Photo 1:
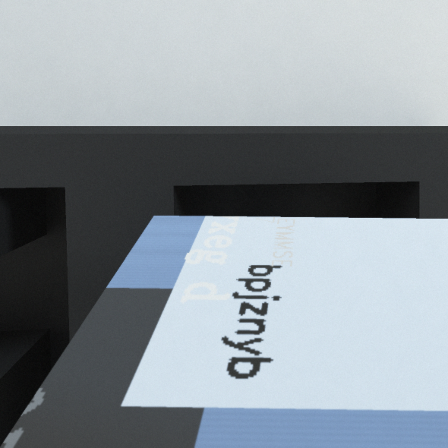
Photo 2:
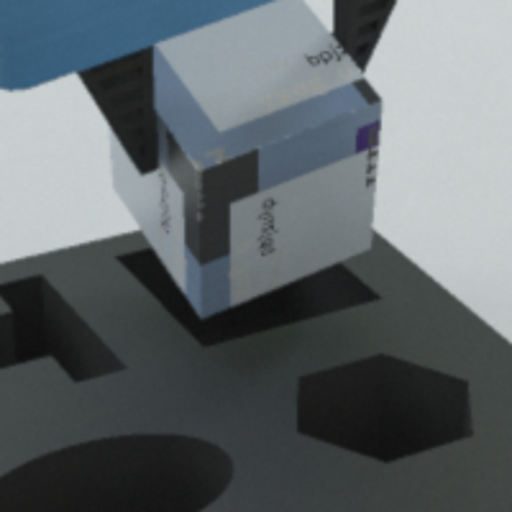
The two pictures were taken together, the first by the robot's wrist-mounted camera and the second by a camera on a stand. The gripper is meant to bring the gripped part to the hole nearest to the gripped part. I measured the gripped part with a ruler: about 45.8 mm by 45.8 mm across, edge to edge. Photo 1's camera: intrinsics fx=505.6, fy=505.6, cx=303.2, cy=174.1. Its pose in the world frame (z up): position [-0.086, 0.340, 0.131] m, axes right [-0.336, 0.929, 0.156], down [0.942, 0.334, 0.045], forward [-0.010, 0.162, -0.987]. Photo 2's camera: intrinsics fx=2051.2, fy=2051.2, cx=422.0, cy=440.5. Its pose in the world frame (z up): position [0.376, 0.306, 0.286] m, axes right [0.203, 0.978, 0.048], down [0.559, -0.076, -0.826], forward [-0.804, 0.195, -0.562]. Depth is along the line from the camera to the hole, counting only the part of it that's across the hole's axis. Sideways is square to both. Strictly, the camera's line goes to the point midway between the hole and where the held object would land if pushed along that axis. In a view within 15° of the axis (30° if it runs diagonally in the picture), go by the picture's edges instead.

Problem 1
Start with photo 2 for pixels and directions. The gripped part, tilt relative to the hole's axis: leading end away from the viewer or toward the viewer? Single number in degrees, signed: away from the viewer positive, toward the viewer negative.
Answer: 21
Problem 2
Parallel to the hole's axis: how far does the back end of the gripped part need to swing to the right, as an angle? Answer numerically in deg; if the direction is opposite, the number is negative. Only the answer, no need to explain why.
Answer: 0
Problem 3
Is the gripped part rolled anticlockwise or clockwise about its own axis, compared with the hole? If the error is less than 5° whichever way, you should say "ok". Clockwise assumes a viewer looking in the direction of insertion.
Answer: ok
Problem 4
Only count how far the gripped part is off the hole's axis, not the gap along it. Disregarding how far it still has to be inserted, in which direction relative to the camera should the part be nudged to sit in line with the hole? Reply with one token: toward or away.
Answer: away
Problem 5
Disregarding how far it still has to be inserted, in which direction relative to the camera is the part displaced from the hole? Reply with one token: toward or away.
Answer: toward
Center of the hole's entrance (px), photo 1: (302, 306)
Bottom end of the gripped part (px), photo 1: (306, 341)
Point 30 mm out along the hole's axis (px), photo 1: (334, 370)
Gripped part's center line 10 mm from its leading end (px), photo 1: (306, 387)
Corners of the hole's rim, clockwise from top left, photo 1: (173, 185), (419, 181), (418, 415), (178, 437)
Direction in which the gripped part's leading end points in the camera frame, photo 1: [0.01, -0.36, 0.93]
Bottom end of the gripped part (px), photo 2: (241, 218)
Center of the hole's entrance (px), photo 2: (247, 277)
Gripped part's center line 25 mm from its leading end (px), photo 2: (241, 147)
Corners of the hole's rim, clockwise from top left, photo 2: (114, 256), (285, 214), (383, 298), (203, 347)
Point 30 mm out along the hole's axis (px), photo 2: (247, 168)
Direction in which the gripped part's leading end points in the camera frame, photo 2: [-0.07, 0.57, 0.82]
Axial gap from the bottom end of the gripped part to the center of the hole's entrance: 0.0171 m
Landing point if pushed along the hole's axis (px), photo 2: (241, 280)
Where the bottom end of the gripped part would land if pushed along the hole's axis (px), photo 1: (292, 309)
